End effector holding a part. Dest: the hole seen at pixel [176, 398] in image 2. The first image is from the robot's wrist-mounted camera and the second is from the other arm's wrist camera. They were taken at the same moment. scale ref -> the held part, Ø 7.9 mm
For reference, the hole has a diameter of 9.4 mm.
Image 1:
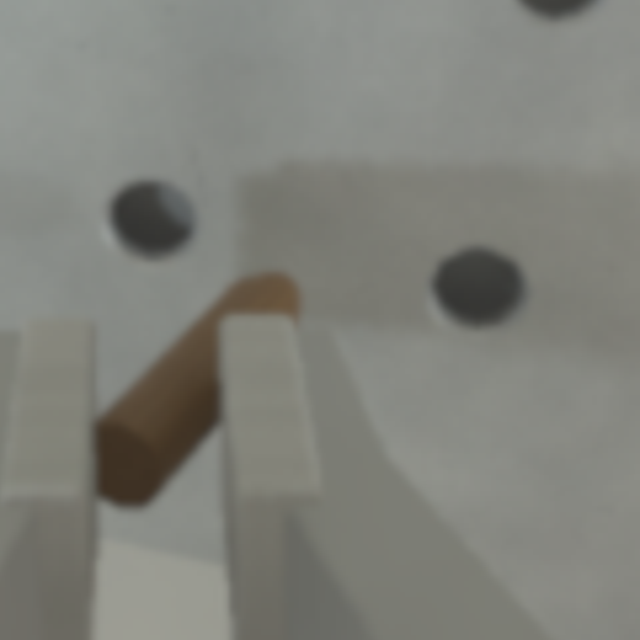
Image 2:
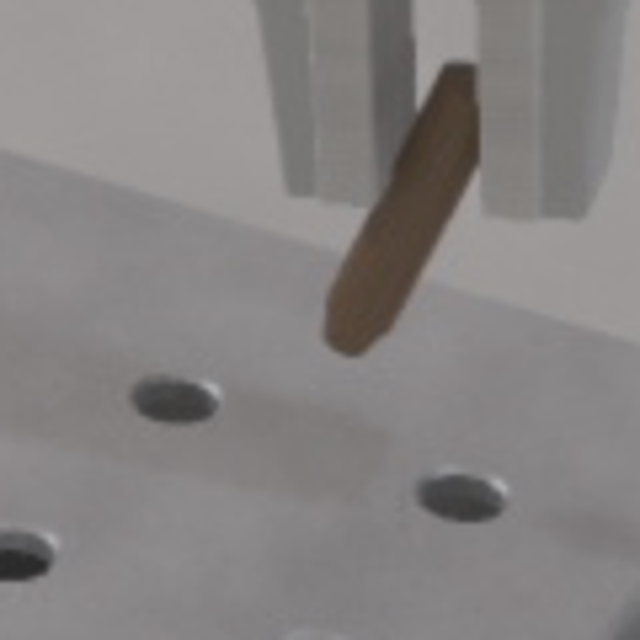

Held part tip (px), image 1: [277, 294]
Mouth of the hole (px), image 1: [477, 292]
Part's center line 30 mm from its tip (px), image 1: [143, 439]
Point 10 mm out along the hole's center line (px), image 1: [483, 336]
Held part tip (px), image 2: [344, 341]
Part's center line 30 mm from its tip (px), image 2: [458, 121]
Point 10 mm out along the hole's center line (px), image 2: [180, 322]
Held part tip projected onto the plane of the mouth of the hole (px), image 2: [333, 465]
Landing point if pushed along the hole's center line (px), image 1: [285, 229]

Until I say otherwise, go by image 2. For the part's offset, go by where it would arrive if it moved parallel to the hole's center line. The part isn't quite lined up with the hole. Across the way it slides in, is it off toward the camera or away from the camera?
toward

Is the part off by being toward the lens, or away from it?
Toward the lens, 11.5 mm.

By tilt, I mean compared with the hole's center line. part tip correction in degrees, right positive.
18.6

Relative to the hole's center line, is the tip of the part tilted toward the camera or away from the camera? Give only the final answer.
Away

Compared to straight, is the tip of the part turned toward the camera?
No
